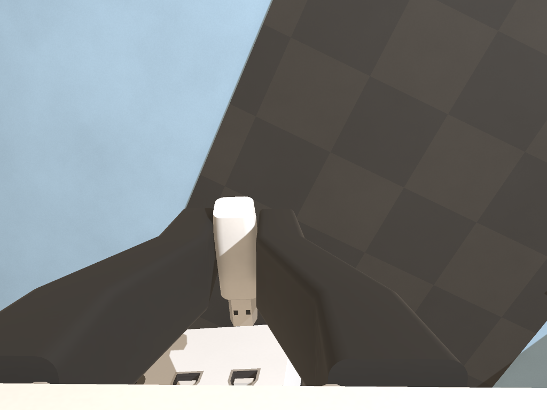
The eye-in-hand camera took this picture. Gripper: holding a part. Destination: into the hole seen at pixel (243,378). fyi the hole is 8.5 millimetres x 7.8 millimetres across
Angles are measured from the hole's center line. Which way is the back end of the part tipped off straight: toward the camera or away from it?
The back end is tipped toward the camera.

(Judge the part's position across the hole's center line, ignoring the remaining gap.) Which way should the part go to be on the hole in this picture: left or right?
left

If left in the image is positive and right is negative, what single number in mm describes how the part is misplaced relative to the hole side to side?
-4 mm

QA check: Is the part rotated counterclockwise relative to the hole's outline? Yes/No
Yes

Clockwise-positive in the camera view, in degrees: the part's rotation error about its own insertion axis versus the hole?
-6°

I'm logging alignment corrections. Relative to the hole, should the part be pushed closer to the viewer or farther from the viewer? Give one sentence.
It should be pushed farther from the viewer.

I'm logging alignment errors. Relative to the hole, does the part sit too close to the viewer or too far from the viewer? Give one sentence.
It sits too close to the viewer.

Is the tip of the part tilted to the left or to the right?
The tip is tilted to the left.

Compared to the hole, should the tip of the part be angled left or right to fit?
Right.

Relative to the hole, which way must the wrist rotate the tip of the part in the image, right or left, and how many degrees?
Right, 4 degrees
